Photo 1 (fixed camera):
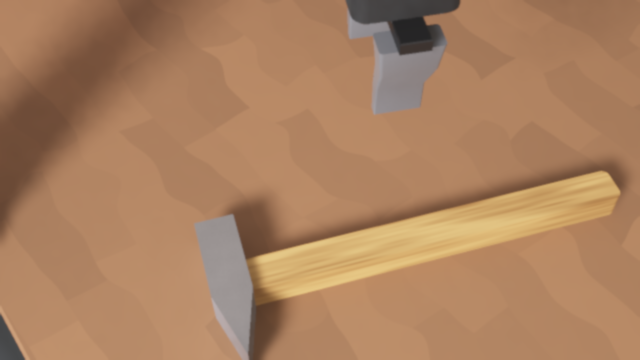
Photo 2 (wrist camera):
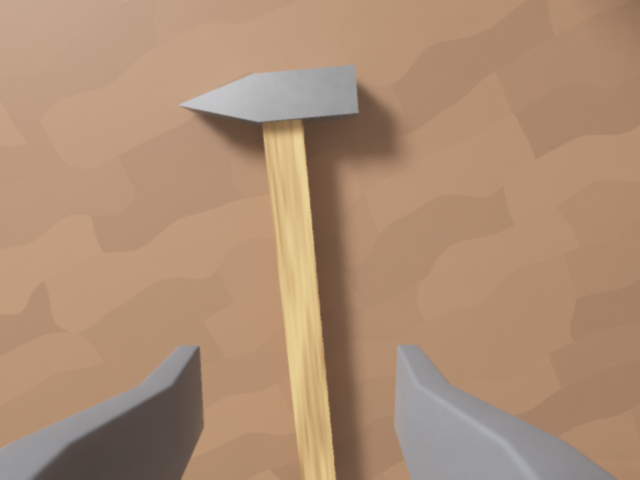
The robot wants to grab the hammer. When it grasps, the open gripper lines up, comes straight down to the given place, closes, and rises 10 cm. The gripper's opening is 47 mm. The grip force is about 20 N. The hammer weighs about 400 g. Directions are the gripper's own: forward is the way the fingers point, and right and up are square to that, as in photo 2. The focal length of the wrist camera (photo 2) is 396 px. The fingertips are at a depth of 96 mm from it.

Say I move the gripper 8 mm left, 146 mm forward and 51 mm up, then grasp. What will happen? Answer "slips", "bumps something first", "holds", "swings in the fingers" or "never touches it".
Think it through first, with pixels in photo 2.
Open fingertips: (254, 172) and (335, 172)
Their height above the table: 9 mm
Way in: clear.
The fingers overlap it by 9 mm from their tips.
Width at the pads: 23 mm
Once gripped, the pads press on it head-on.
Weight: about 400 g
Center of mass: (289, 133), 22 mm horizontally from the middle of where it's gripped
The pads can hold that.
Answer: holds
